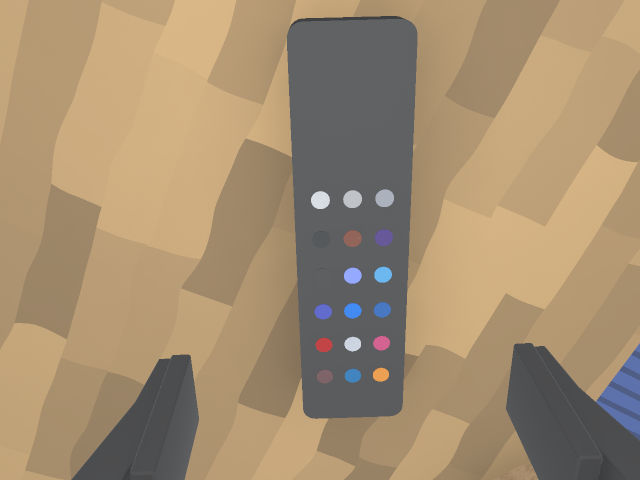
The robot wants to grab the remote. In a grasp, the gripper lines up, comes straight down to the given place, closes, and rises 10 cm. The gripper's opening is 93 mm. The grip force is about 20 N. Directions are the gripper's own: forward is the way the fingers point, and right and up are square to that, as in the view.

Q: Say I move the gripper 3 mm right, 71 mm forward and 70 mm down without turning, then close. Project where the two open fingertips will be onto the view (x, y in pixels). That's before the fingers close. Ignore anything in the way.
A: [246, 413] and [450, 406]

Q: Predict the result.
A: It's held firmly, and lifts cleanly.
